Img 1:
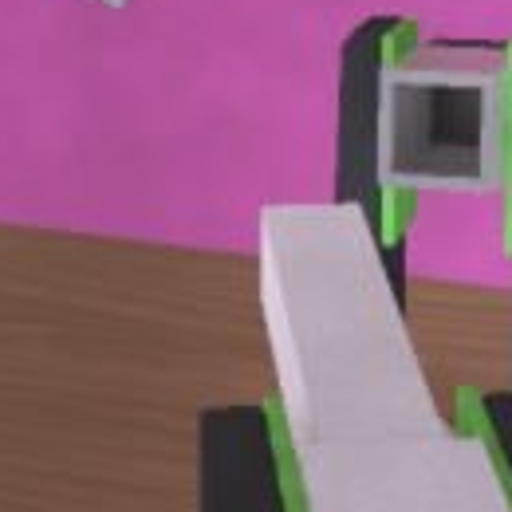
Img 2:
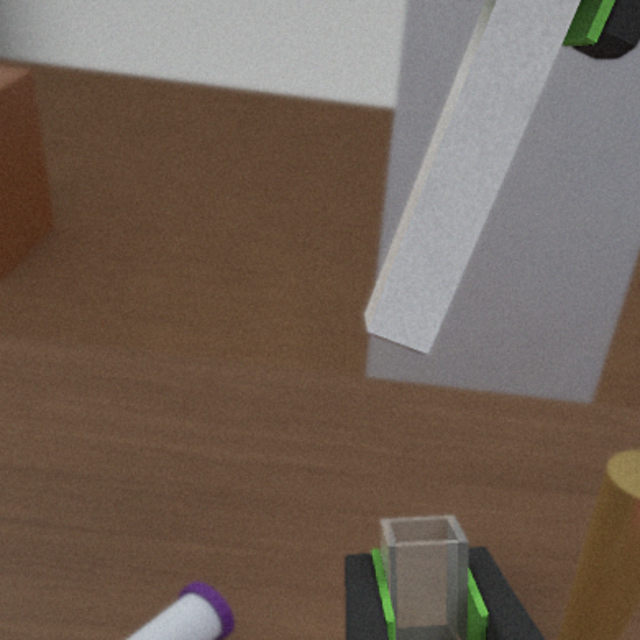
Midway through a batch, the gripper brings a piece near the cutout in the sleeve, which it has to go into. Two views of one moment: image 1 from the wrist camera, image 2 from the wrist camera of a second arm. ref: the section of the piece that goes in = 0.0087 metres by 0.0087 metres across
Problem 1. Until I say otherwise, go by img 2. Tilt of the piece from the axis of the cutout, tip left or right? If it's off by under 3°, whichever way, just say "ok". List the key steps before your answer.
Tip at x=394, y=337
30 mm back along its center line: x=487, y=108
If it were straight, that would be at x=390, y=91
The difference has a component of 96.0 px right
At about 8.18 px/mm, that's 96.0 / 8.18 = 11.7 mm
Its rear end leans asin(11.7 / 30) = 23° that way, so its tip points left
Answer: left
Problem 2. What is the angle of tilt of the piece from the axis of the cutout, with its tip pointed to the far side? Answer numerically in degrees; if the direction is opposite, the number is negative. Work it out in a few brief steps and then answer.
If it were straight, the piece would be seen about 82° from end-on
It's seen about 77° from end-on
Its rear end leans 82 - 77 = 5° to the near side, so its tip points to the far side
Answer: 5
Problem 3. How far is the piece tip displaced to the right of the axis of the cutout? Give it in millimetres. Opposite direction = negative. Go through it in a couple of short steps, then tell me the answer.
Tip at x=394, y=337, cutout at x=422, y=530
Gap along the axis ≈ 30.6 mm
Pushed straight in, it lands at x=397, y=545
Its miss has a component of 25.4 px left
Scale that way ≈ 6.56 px/mm
Offset = 25.4 / 6.56 = 3.9 mm
Answer: -3.9
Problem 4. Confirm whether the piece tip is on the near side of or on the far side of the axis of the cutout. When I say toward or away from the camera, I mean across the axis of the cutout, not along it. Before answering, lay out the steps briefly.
Img 2: tip at x=394, y=337, cutout at x=422, y=530
Img 1: tip at x=309, y=248, cutout at x=436, y=130
Let g be the gap along the axis, d the offset away from img 2's camera, and s the offset to the right in img 2
s ≈ -3.9 mm
In img 2 it looks 26.3 mm out along the axis: 0.93 g + 0.36 d + 0.01 s = 26.3
In img 1 it looks 15.3 mm out along the axis: 0.27 g - 0.7 d - 0.66 s = 15.3
Solving: g = 30.8 mm, d = -6.3 mm
Answer: near side
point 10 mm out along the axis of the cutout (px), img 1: x=413, y=147
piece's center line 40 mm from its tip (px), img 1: x=369, y=456
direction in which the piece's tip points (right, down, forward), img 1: [-0.12, -0.43, 0.90]
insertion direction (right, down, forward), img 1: [0.26, -0.27, 0.92]
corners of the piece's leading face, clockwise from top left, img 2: x=366, y=319, x=417, y=338, x=423, y=355, x=369, y=335
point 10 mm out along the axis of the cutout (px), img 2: x=422, y=468
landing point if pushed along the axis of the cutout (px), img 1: x=390, y=184
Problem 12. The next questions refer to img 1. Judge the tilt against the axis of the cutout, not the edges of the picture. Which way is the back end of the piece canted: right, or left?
It's canted right.
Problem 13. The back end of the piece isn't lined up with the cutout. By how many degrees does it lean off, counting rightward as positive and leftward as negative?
+22°
